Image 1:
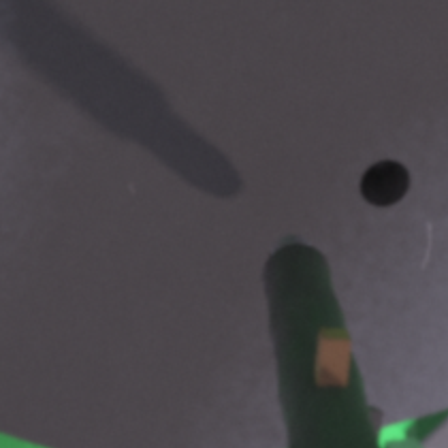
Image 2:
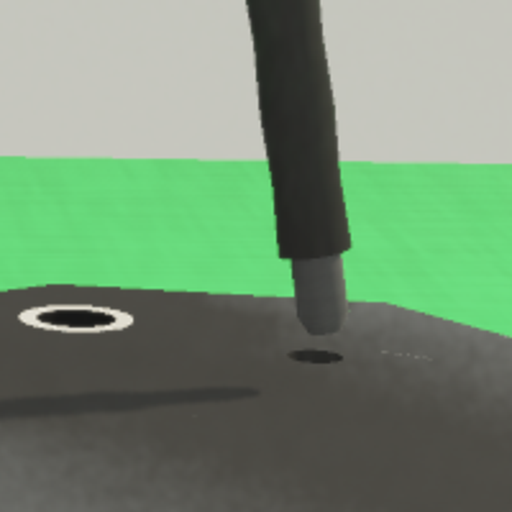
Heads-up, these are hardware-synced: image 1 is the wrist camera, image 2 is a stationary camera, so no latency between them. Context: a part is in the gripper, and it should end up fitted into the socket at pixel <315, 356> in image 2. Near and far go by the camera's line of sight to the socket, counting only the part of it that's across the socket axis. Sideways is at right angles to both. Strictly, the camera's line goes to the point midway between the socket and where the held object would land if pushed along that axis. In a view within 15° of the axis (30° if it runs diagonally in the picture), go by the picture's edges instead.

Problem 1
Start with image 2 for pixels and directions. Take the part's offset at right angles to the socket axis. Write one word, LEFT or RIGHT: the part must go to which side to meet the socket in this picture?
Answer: LEFT
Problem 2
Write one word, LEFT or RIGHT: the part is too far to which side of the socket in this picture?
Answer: RIGHT
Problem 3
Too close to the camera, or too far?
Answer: Too close.
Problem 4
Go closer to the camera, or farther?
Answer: Farther.
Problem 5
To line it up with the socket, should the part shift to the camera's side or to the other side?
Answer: the other side
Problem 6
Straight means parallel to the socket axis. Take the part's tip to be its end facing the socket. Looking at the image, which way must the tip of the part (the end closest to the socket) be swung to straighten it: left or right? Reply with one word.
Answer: left
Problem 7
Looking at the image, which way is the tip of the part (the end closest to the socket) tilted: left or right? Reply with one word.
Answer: right
